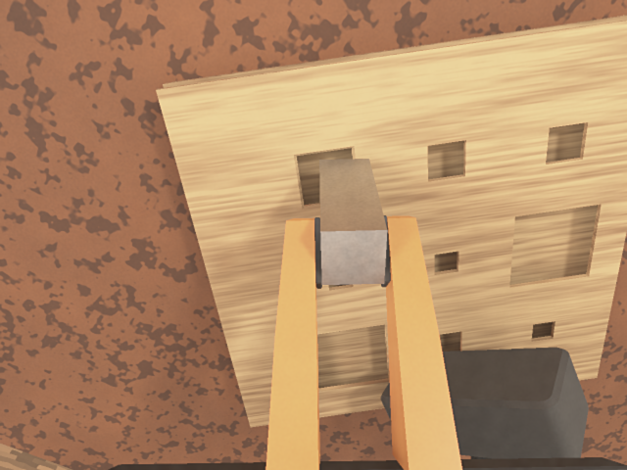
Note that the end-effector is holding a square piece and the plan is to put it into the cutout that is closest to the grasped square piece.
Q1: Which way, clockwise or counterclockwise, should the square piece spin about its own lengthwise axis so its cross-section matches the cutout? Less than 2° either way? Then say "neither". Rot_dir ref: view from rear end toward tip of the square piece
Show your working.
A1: Across its tip, its midline runs from (320, 182) to (368, 181)
Matched to the cutout, that would run from (320, 184) to (368, 179)
So it's rolled about 6° clockwise
Final answer: counterclockwise
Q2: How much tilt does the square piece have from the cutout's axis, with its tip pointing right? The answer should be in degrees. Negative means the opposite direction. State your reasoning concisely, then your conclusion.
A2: Tip at (344, 181)
30 mm back along its center line: (350, 233)
If it were straight, that would be at (358, 227)
The difference has a component of 9.8 px left
At about 4.11 px/mm, that's 9.8 / 4.11 = 2.4 mm
Its rear end leans asin(2.4 / 30) = 5° that way, so its tip points right
Final answer: 5
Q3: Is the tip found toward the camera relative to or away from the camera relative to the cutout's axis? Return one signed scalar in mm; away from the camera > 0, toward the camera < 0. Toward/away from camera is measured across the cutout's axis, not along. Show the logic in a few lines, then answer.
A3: Tip at (344, 181), cutout at (327, 178)
Gap along the axis ≈ 2.5 mm
Pushed straight in, it lands at (343, 178)
Its miss has a component of 4.5 px away from the camera
Scale that way ≈ 3.07 px/mm
Offset = 4.5 / 3.07 = 1.5 mm
Final answer: 1.5
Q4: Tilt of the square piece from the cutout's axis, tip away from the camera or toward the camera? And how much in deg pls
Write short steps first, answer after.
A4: If it were straight, the square piece would be seen about 23° from end-on
It's seen about 25° from end-on
Its rear end leans 25 - 23 = 2° away from the camera, so its tip points toward the camera
Final answer: toward, 2°
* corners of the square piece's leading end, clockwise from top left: (319, 159), (369, 158), (367, 202), (320, 204)
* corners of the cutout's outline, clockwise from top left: (296, 156), (352, 148), (356, 199), (304, 207)
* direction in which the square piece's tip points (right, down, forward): [0.00, -0.52, 0.86]
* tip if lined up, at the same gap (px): (328, 181)
